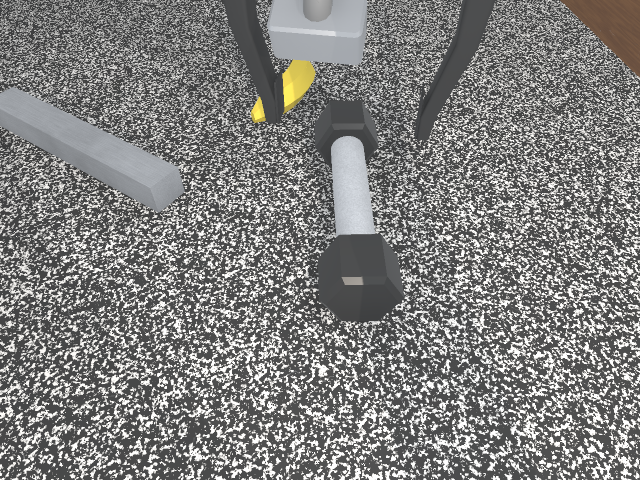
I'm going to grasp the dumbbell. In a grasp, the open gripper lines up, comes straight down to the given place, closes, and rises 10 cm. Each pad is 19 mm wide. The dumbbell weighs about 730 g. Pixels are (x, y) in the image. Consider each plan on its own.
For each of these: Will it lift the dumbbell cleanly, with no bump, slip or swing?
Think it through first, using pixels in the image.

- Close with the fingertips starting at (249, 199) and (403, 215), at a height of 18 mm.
Way in: clear.
The fingers overlap it by 15 mm from their tips.
Width at the pads: 23 mm
Once gripped, the pads press on it head-on.
Weight: about 730 g
Center of mass: (351, 196), 10 mm horizontally from the middle of where it's gripped
The pads can hold that.
Answer: Yes.

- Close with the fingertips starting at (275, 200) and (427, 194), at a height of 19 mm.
Way in: clear.
The fingers overlap it by 13 mm from their tips.
Width at the pads: 24 mm
Once gripped, the pads press on it head-on.
Weight: about 730 g
Center of mass: (351, 196), 1 mm horizontally from the middle of where it's gripped
The pads can hold that.
Answer: Yes.
